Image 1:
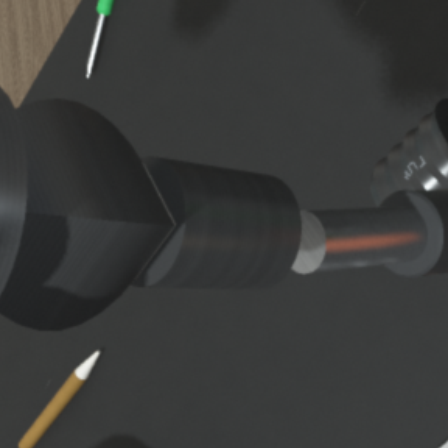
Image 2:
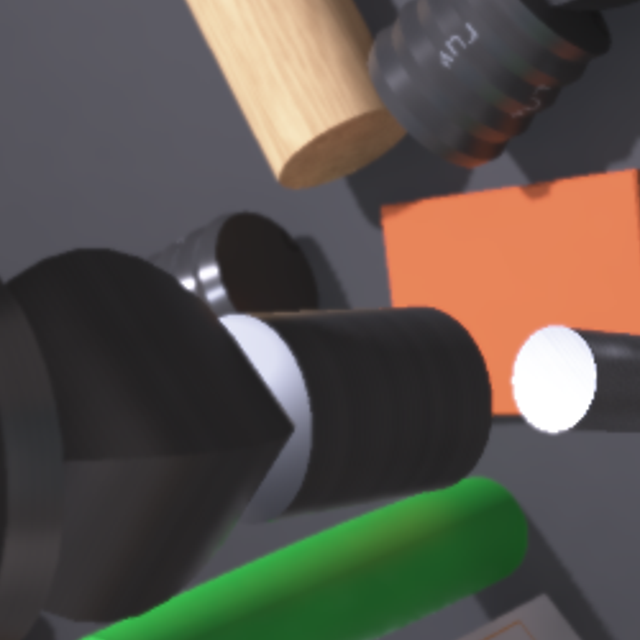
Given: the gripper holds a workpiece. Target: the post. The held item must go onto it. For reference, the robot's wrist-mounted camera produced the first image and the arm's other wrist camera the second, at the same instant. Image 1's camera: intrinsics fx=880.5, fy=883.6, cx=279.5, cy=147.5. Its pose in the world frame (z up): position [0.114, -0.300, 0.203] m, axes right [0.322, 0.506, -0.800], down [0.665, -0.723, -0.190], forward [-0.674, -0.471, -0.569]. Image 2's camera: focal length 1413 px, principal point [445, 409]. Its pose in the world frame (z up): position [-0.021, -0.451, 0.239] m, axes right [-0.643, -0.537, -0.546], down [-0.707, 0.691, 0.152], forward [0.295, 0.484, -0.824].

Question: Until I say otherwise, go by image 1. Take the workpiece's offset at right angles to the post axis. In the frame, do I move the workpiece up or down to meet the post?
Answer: down
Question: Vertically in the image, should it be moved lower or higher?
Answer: Lower
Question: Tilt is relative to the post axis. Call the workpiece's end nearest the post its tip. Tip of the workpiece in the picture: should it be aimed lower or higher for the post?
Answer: higher
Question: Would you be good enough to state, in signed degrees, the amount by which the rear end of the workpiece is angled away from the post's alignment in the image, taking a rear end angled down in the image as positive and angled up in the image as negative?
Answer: -6.3°
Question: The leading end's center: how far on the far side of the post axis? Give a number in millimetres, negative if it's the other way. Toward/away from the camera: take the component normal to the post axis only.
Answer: -4.9
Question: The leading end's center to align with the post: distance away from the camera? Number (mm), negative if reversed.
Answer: 4.9
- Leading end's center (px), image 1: [260, 231]
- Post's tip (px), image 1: [302, 241]
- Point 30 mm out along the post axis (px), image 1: [172, 252]
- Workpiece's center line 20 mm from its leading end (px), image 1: [165, 223]
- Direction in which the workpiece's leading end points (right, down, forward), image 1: [0.70, 0.13, 0.70]
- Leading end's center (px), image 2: [425, 398]
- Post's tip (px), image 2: [553, 378]
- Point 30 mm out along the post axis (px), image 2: [350, 365]
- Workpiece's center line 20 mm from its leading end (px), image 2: [275, 416]
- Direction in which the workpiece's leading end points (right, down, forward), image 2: [0.68, -0.09, 0.73]
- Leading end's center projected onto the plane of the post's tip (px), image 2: [520, 402]
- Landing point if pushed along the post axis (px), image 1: [321, 228]
